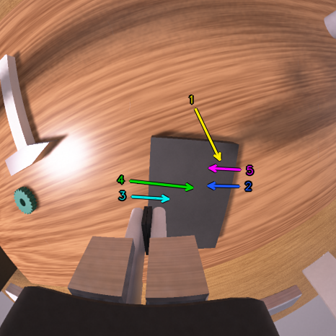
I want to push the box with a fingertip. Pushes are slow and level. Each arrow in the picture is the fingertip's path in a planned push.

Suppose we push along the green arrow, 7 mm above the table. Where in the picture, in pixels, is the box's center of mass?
(188, 199)

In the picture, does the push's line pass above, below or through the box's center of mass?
Above it

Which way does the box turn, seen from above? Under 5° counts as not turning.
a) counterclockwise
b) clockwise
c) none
b
